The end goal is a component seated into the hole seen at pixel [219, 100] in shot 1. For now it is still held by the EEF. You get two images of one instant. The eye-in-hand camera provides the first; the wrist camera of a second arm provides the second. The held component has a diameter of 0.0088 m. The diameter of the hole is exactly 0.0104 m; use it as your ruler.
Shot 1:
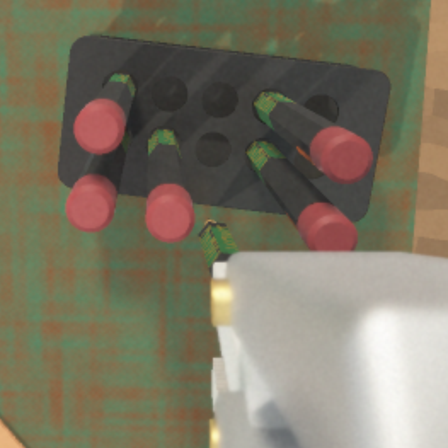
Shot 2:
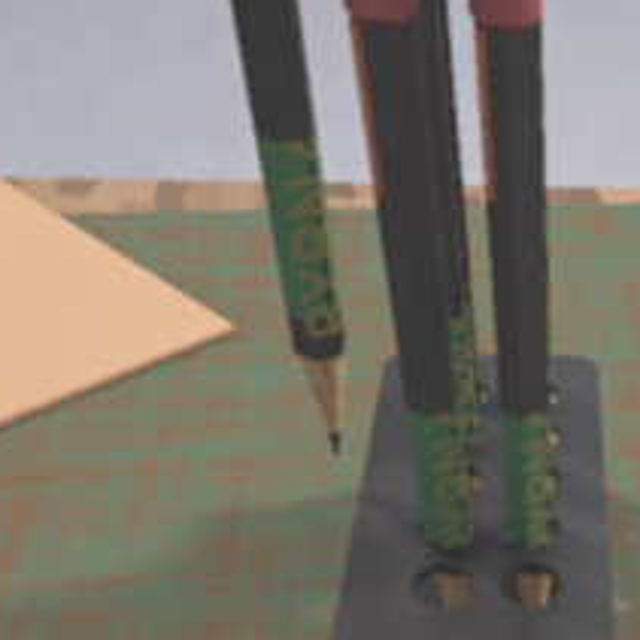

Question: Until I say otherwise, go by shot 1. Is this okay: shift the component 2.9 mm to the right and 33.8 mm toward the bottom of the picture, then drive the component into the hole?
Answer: No. That move goes the wrong way. Tilt the component's rear end 3° toward the bottom of the picture, pivoting on its leading end. Shift the component 2.9 mm to the right and 33.8 mm toward the top of the picture. Then push it straight in.
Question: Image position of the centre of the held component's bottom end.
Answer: (208, 220)
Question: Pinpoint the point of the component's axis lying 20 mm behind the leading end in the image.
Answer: (214, 236)
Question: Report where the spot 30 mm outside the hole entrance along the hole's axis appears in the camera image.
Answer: (230, 112)
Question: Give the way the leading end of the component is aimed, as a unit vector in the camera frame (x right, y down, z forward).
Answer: [0.04, -0.14, 0.99]
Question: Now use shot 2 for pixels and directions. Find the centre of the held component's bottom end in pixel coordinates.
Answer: (337, 453)
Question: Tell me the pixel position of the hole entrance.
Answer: (531, 480)
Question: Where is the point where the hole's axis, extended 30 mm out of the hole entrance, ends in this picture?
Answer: (524, 328)
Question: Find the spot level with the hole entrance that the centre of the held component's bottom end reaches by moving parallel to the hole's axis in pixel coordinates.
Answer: (343, 482)
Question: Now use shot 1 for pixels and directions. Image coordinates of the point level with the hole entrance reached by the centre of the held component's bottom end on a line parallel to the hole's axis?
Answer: (206, 215)
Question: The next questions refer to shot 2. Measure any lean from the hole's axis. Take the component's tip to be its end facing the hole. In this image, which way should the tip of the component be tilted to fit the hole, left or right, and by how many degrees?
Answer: Right, 3 degrees
